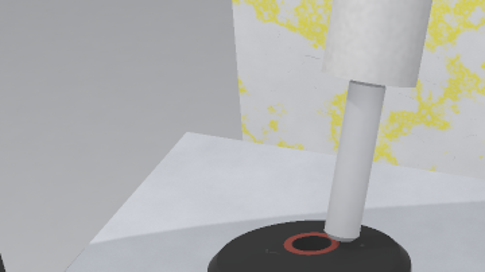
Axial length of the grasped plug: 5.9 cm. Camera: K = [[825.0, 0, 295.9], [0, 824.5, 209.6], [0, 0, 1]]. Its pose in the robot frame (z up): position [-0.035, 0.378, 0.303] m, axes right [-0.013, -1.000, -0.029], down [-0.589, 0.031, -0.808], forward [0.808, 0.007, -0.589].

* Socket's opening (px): (311, 243)
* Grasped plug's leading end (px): (340, 237)
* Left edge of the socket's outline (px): (291, 244)
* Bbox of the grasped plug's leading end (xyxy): [328, 233, 353, 241]
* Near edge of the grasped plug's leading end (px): (341, 241)
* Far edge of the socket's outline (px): (311, 235)
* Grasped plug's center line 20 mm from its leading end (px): (371, 60)
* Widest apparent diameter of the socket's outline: 40 px
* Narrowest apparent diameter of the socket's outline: 16 px
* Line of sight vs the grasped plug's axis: 74°
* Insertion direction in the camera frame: [0.05, 0.94, 0.35]
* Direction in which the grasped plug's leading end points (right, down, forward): [-0.15, 0.96, 0.25]
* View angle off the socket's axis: 67°
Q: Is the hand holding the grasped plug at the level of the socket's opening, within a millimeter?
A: Yes
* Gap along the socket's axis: 1 mm
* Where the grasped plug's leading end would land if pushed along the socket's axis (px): (341, 244)
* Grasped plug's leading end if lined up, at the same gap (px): (311, 236)
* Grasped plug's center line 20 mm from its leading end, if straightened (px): (334, 60)
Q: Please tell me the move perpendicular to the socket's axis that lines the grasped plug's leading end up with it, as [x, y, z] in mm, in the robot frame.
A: [0.7, 3.3, -0.3]
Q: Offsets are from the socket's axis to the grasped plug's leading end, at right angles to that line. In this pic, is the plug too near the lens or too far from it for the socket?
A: Too near
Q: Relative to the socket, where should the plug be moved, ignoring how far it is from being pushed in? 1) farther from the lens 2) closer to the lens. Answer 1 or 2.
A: 1
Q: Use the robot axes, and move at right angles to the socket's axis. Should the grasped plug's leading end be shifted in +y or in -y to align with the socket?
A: +y
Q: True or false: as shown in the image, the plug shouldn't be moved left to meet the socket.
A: False
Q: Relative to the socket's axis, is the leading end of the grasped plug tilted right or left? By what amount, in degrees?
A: Left, 12°
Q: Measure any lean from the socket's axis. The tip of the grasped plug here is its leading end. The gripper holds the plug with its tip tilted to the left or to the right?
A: The tip is tilted to the left.
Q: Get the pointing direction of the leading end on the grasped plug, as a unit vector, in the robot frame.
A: [-0.36, 0.18, -0.92]
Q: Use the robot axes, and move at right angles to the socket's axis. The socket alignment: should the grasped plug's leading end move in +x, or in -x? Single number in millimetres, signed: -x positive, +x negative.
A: -1
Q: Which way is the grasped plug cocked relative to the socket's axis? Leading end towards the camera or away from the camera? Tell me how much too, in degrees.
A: Towards, 6°
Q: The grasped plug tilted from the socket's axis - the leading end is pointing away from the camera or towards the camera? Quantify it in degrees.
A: Towards, 6°
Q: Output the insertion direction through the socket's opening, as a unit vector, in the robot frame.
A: [-0.27, -0.02, -0.96]
